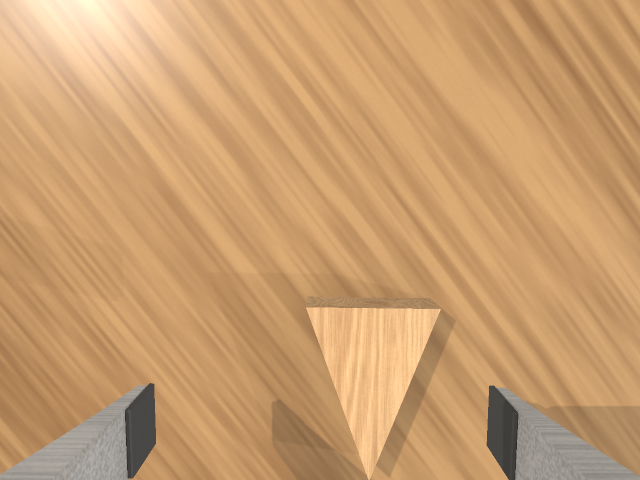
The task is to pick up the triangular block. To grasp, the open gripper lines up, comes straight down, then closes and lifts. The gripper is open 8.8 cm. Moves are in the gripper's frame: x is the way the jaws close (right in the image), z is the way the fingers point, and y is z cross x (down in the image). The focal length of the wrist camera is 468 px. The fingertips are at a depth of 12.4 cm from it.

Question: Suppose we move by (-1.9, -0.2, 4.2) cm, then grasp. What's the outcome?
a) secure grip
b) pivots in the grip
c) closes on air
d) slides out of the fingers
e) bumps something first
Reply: e
